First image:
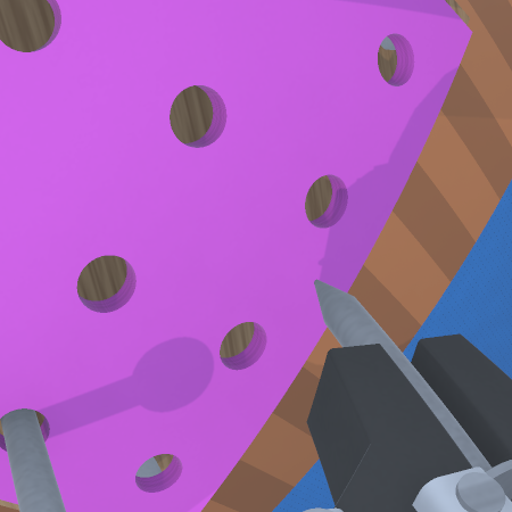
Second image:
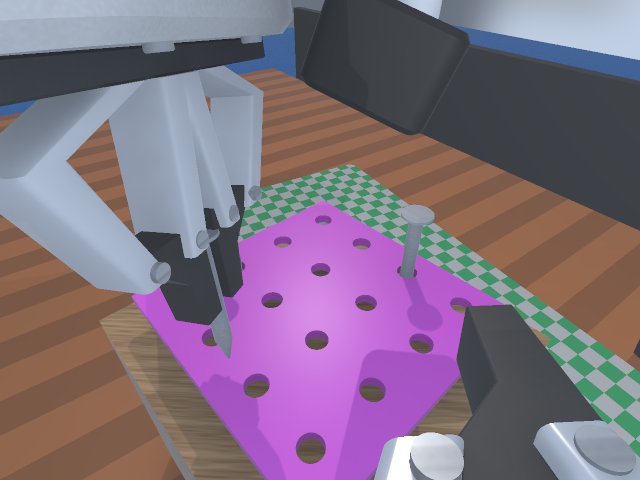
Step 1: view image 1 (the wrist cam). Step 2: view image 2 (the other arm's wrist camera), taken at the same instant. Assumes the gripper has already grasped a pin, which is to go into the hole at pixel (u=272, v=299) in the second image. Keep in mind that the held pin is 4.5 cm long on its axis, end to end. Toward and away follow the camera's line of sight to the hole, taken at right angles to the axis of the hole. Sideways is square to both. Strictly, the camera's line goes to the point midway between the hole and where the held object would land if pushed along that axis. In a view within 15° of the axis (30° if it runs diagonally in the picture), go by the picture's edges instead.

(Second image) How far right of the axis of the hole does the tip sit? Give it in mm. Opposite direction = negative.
-18
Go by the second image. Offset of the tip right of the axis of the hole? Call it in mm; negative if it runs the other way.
-18
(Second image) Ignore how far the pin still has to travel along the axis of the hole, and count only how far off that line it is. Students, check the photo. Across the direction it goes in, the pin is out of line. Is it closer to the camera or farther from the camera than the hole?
Closer
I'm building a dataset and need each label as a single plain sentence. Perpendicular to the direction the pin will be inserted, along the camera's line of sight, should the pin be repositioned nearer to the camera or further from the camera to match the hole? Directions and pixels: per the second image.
It should be repositioned further from the camera.
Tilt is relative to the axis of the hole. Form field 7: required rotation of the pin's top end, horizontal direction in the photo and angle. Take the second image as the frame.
Right, 2°
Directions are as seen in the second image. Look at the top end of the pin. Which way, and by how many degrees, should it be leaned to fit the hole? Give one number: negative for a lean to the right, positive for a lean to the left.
-2°
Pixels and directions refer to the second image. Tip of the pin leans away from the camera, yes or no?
No
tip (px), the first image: (316, 281)
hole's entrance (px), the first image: (107, 284)
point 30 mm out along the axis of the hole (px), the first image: (194, 400)
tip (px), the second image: (229, 357)
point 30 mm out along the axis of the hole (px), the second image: (265, 239)
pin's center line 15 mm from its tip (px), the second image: (219, 321)
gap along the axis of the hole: 5 mm
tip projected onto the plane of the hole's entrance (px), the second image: (231, 366)
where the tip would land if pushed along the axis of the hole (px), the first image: (299, 271)
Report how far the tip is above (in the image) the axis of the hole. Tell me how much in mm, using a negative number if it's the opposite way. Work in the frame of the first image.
19
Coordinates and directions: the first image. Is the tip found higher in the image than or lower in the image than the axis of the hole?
higher
